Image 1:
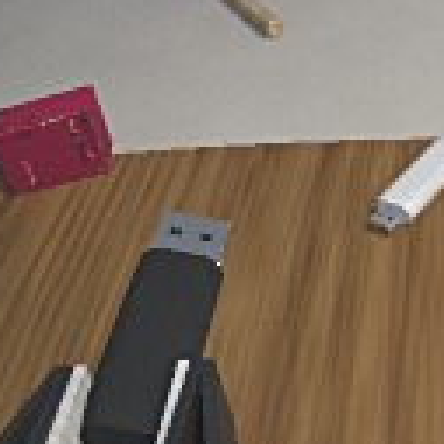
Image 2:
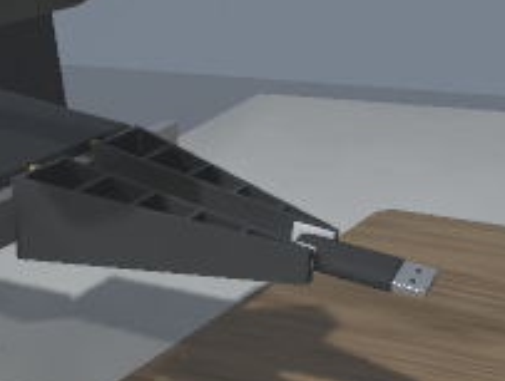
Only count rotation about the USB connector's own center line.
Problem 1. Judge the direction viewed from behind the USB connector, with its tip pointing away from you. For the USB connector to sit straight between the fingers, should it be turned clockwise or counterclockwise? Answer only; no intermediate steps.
counterclockwise
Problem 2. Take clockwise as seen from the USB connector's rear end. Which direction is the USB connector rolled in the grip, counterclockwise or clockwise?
clockwise
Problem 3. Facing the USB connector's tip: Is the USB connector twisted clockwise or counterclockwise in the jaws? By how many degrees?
18.6 deg counterclockwise
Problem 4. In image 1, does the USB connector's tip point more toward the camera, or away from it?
away
